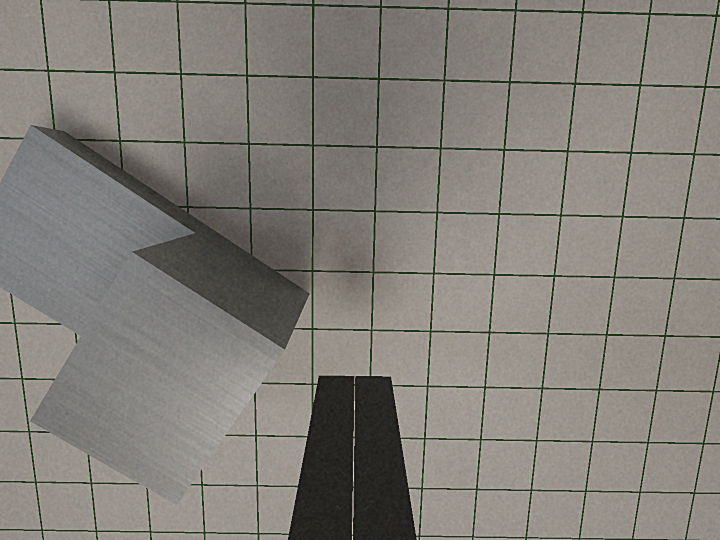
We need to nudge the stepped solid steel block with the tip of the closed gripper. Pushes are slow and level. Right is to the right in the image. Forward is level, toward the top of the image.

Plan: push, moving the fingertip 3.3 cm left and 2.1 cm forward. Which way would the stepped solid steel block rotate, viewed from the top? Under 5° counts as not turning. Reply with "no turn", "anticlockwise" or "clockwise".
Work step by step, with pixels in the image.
The push goes from (354, 391) to (244, 326).
In the image, it goes mostly left.
The center of mass is at (164, 314). Projected to the push's height, it's at (136, 333).
The push's line passes above the center of mass.
Pushing left, above the center of mass, turns it counterclockwise.
Answer: anticlockwise
